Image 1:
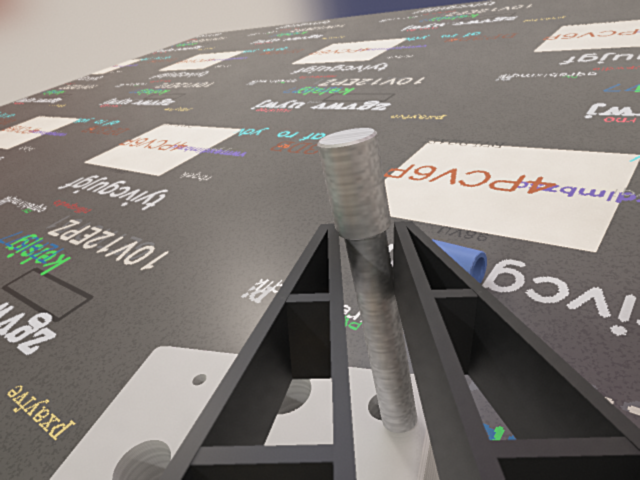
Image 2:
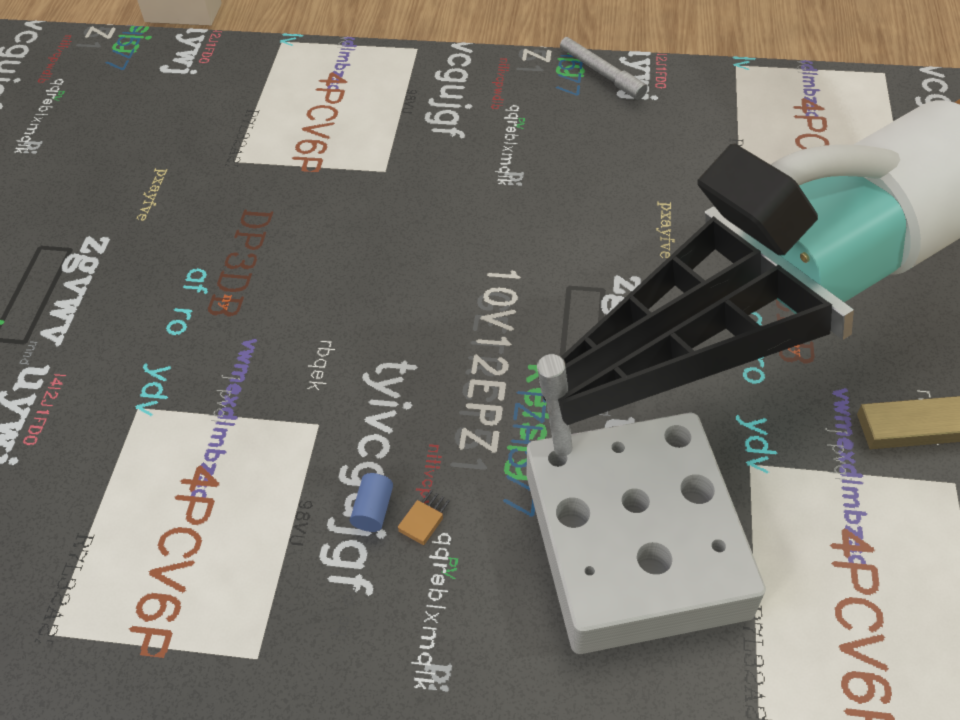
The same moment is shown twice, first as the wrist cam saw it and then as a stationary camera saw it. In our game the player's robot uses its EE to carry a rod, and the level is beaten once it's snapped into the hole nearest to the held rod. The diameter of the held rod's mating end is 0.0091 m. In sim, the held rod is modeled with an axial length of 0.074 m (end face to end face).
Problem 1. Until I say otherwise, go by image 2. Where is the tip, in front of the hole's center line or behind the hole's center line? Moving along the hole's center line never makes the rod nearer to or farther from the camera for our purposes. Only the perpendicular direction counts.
behind
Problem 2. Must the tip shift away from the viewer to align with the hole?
no
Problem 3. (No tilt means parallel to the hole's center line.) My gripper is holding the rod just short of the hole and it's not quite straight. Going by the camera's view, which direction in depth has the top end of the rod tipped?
Toward the camera
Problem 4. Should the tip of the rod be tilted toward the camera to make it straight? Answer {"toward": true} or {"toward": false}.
{"toward": true}
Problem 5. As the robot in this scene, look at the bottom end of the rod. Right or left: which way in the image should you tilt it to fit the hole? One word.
left
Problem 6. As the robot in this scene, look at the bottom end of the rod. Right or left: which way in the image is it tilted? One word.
right
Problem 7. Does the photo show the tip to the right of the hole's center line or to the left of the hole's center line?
right
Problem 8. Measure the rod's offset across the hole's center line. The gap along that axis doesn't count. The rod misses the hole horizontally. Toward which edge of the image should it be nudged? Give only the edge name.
left
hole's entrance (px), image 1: [385, 405]
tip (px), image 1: [399, 419]
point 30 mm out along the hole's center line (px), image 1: [367, 321]
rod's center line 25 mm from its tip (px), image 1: [384, 340]
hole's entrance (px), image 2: [557, 458]
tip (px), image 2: [563, 447]
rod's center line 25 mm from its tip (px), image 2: [559, 422]
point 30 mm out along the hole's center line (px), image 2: [559, 423]
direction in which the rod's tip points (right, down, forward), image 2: [0.14, 0.55, 0.82]
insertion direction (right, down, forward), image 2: [0.03, 0.61, 0.79]
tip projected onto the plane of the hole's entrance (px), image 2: [563, 448]
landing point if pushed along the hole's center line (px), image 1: [400, 421]
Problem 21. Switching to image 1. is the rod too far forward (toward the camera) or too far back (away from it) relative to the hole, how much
too far forward, 5.5 mm
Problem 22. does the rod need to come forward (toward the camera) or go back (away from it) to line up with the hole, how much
back, 5.5 mm
